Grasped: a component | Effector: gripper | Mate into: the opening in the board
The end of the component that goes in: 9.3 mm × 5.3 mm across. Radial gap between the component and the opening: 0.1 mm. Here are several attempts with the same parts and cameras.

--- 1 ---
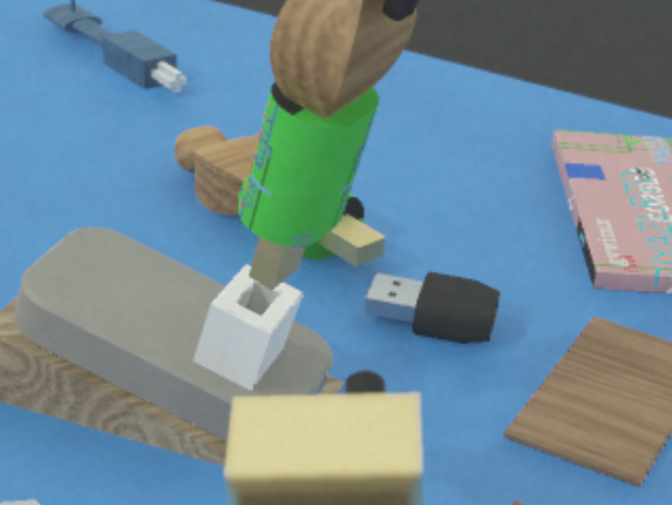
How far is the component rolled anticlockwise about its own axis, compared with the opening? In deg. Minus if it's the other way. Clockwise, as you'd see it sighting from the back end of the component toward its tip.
-9

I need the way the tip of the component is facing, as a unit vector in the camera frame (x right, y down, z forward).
[-0.28, 0.67, 0.68]

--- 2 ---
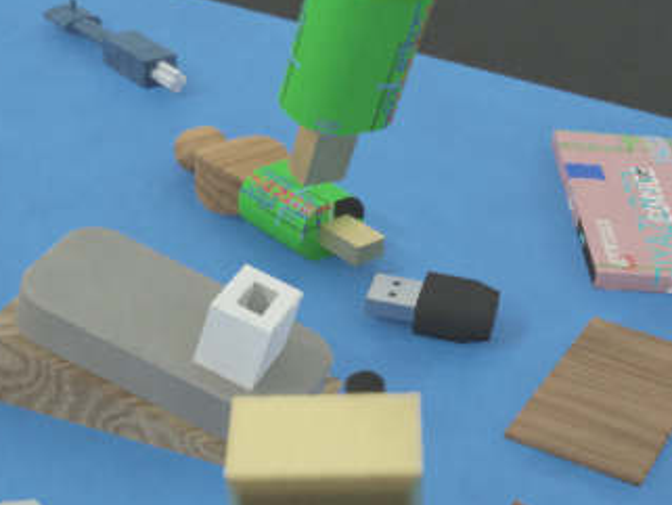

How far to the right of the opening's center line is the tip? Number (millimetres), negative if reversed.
2.5

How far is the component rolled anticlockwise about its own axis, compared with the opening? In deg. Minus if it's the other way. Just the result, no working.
-33

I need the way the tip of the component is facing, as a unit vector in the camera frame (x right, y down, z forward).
[-0.29, 0.68, 0.68]

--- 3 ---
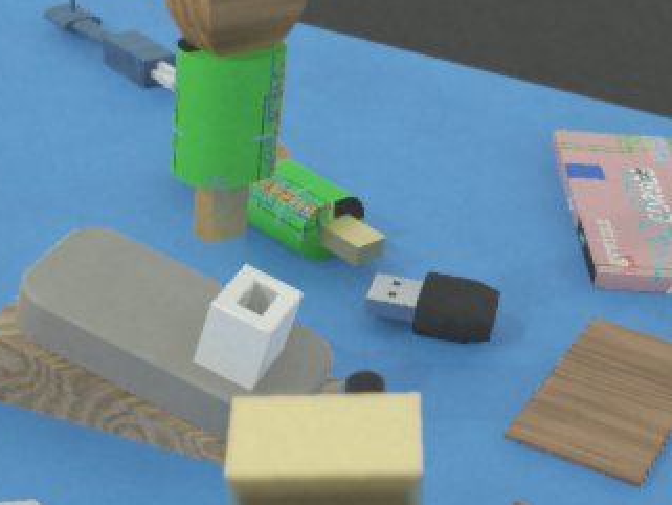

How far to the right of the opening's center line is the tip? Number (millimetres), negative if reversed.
-11.0

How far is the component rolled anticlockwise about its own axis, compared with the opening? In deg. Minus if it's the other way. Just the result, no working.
-27

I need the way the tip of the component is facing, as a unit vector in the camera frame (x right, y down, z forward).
[-0.13, 0.81, 0.57]
